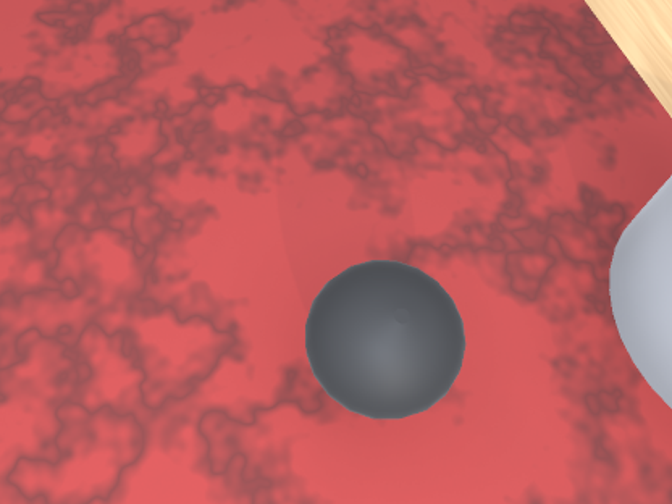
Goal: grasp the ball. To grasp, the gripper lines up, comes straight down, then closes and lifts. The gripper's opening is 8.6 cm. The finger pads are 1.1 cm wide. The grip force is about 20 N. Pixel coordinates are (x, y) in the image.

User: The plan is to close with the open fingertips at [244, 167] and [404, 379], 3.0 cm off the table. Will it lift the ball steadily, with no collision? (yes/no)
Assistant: no
